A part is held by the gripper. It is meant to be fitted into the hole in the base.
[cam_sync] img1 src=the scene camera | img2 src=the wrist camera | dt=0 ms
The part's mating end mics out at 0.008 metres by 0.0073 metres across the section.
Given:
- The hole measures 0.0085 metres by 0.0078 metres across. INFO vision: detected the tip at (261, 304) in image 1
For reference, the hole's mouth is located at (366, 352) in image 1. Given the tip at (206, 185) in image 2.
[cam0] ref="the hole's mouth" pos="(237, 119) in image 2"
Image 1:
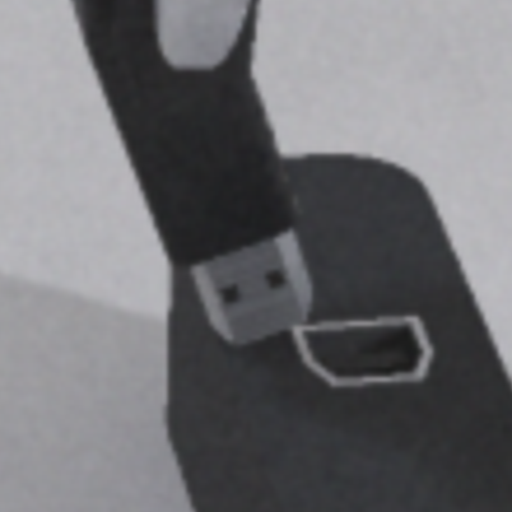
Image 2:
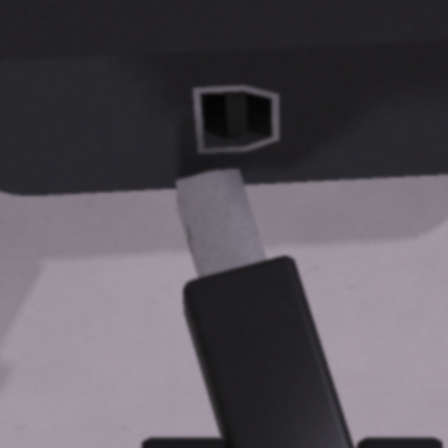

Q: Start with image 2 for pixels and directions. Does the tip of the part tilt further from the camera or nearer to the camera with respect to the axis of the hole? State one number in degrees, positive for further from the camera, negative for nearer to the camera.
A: -19

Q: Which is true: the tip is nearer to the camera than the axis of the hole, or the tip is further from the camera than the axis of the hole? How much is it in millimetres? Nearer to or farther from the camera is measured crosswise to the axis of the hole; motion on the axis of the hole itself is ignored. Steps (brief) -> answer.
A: Image 2: tip at (206, 185), hole at (237, 119)
Image 1: tip at (261, 304), hole at (366, 352)
Let g be the gap along the axis, d the offset away from image 2's camera, and s the offset to the right in image 2
s ≈ -3.8 mm
In image 2 it looks 7.1 mm out along the axis: 0.71 g + 0.71 d + 0.01 s = 7.1
In image 1 it looks 3.4 mm out along the axis: 0.86 g - 0.11 d - 0.49 s = 3.4
Solving: g = 2.7 mm, d = 7.3 mm
Answer: 7.3 mm further

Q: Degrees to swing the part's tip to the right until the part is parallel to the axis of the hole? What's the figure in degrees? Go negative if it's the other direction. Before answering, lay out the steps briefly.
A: Tip at (206, 185)
30 mm back along its center line: (282, 432)
If it were straight, that would be at (218, 407)
The difference has a component of 64.1 px to the right
At about 9.48 px/mm, that's 64.1 / 9.48 = 6.8 mm
Its rear end leans asin(6.8 / 30) = 13° that way, so its tip points to the left
Answer: +13

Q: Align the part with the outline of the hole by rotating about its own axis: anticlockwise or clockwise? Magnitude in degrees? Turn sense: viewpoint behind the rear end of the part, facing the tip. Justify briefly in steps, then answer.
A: Across its tip, its midline runs from (176, 193) to (237, 177)
Matched to the hole, that would run from (176, 193) to (237, 177)
So it's rolled about 0°
Answer: 0°
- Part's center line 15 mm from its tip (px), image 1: (211, 170)
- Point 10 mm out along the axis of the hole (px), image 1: (371, 236)
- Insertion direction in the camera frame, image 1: [0.04, 0.82, 0.57]
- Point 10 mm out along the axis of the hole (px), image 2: (241, 188)
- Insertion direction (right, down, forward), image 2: [-0.07, -0.85, 0.52]
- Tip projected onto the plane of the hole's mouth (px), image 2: (206, 168)
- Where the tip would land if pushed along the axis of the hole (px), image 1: (260, 334)

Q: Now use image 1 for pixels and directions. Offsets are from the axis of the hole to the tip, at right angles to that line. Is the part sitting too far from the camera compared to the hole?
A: Yes

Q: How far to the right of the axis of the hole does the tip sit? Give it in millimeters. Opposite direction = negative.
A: -8.0

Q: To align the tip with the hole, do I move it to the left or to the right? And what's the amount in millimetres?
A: 8.0 mm right
